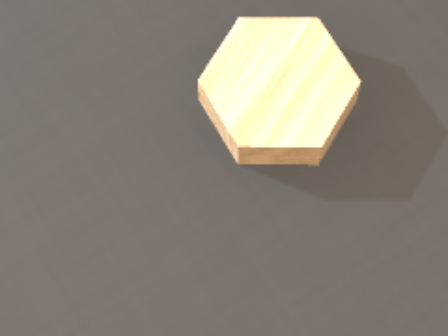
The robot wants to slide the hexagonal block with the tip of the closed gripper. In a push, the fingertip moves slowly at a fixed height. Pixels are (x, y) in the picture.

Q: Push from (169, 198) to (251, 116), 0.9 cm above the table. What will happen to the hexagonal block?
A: It slides along with almost no turn.
